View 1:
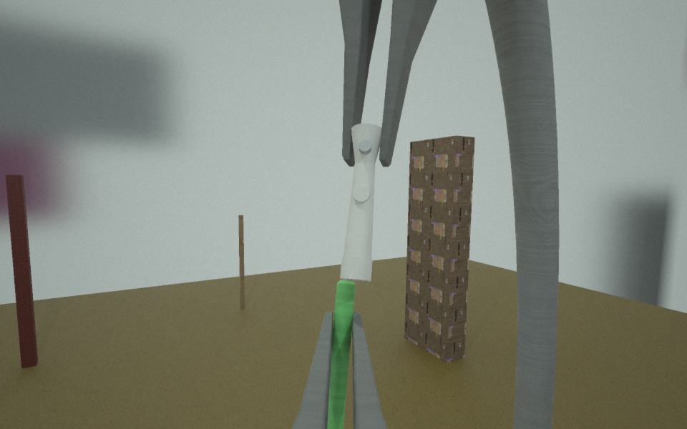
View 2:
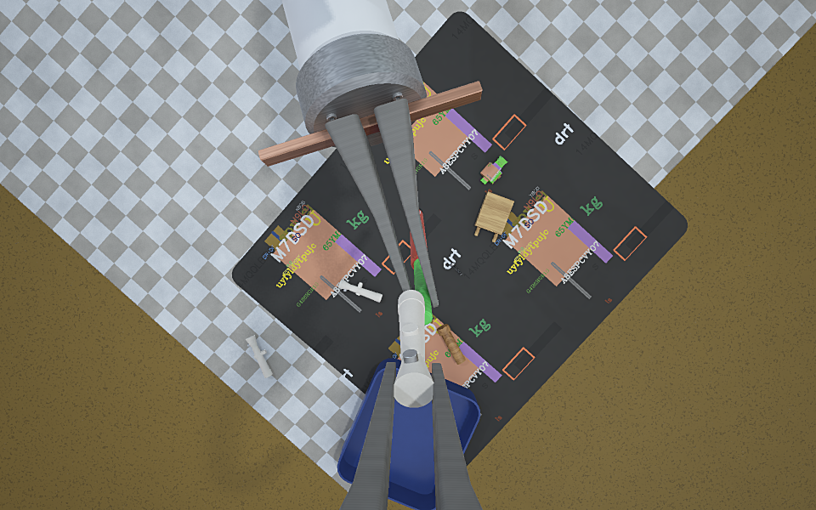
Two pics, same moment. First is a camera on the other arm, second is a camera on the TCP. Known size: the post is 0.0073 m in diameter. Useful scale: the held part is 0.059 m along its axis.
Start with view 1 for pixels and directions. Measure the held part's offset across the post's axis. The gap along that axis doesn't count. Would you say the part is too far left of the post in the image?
No
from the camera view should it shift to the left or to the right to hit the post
to the left
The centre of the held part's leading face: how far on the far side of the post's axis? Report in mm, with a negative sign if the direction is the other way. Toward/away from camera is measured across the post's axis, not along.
-10.2
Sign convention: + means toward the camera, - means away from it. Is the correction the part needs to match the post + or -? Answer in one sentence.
The correction is -.
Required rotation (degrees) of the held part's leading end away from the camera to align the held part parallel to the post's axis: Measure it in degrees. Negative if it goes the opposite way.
0
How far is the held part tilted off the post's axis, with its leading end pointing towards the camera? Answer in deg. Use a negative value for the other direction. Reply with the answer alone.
0
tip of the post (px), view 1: [346, 280]
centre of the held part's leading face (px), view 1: [355, 280]
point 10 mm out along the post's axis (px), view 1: [349, 255]
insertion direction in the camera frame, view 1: [-0.09, 0.98, -0.19]
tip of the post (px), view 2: [424, 319]
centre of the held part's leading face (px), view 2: [411, 301]
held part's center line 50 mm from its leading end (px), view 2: [413, 373]
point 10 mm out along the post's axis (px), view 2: [425, 331]
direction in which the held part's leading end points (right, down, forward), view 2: [-0.01, -0.37, 0.93]
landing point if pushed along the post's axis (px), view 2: [411, 301]
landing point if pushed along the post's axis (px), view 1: [355, 280]
